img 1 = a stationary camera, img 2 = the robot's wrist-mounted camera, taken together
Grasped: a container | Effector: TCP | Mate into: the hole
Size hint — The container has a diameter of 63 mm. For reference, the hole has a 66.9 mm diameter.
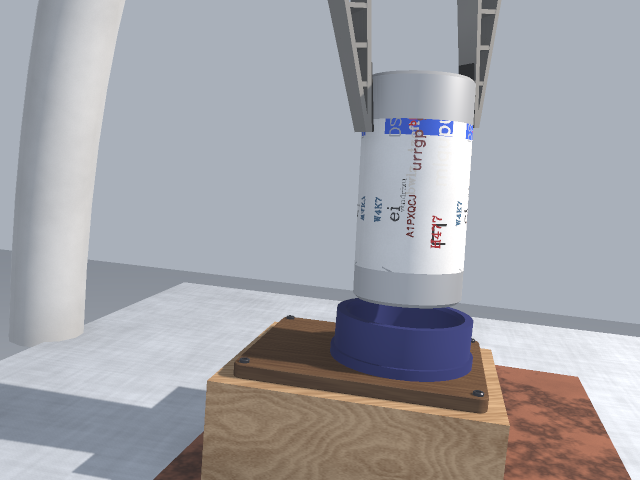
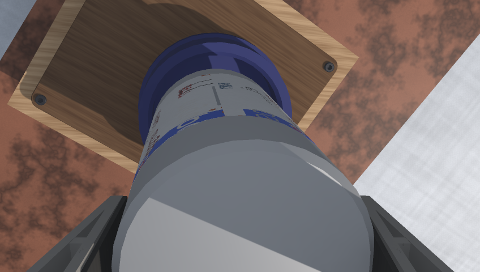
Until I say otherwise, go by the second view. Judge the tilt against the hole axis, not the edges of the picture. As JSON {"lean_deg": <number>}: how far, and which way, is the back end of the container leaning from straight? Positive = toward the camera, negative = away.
{"lean_deg": 3}
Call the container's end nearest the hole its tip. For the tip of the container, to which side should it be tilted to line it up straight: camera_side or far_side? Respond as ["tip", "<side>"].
["tip", "camera_side"]
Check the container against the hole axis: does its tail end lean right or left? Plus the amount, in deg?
0 degrees
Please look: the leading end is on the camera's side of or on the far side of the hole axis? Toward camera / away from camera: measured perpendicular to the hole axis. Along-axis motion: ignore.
far side
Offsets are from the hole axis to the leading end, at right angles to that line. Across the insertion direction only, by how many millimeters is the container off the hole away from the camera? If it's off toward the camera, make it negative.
+2.4 mm
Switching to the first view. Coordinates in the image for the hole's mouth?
(404, 312)
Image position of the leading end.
(406, 298)
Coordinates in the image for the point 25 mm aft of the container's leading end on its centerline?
(409, 256)
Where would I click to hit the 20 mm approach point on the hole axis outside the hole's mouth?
(407, 279)
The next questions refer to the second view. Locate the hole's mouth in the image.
(216, 120)
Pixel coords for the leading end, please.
(215, 130)
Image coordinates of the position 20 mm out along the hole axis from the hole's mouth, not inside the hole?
(220, 132)
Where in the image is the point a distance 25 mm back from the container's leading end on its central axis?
(219, 145)
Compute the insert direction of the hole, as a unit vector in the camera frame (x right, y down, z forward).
[-0.13, -0.32, 0.94]
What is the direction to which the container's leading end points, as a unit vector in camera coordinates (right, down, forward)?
[-0.11, -0.27, 0.96]
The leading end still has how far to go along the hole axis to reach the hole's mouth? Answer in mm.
9.1 mm
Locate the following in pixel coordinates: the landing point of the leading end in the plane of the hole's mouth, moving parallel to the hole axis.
(214, 125)
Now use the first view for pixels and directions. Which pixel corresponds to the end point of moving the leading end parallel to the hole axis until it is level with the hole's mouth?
(405, 313)
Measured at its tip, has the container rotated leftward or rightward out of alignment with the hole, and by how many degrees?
Rightward, 2°
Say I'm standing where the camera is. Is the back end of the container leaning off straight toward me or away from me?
Away
